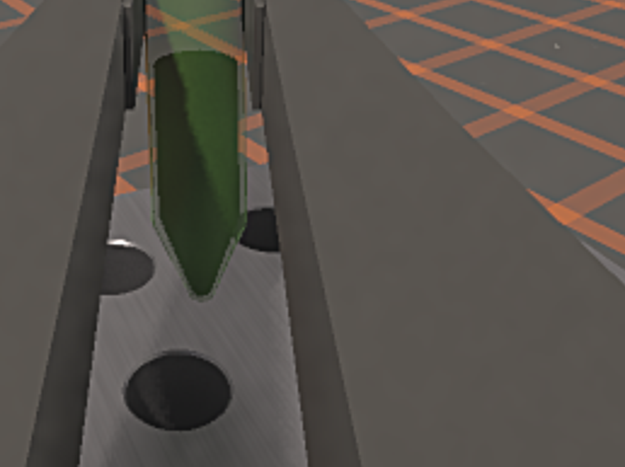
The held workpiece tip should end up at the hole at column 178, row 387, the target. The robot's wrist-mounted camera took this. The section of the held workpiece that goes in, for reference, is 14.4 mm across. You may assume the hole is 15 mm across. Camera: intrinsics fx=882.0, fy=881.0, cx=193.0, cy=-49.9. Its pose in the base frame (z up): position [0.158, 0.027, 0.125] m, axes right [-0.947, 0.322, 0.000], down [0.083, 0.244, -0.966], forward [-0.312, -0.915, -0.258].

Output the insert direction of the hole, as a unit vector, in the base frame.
[0.00, 0.00, -1.00]
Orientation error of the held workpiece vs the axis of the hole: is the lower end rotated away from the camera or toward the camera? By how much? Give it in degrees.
3° toward
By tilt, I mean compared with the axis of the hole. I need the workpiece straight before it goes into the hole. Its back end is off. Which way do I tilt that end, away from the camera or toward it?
Toward the camera.
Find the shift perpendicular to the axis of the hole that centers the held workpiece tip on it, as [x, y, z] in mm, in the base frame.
[6.9, 9.7, 0.0]
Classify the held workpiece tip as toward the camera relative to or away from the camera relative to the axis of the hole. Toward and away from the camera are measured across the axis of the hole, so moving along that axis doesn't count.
away
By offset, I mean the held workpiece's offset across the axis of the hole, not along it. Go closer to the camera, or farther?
Closer.
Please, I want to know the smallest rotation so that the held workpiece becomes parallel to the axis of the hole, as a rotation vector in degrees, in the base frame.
[-3, -1, 0]
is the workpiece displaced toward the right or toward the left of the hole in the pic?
toward the right
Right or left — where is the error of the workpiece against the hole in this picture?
Right
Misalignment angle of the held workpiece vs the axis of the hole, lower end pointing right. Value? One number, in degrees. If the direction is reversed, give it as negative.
1
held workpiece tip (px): (201, 294)
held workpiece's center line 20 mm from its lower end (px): (198, 175)
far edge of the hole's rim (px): (178, 351)
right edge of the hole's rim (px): (230, 387)
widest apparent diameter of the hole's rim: 104 px
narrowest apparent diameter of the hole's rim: 77 px
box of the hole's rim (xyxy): [125, 351, 230, 428]
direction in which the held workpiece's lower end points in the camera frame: [0.03, 0.98, 0.21]
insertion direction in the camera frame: [0.00, 0.97, 0.26]
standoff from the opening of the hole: 0.0071 m
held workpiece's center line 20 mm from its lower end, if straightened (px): (201, 178)
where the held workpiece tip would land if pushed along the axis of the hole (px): (201, 334)
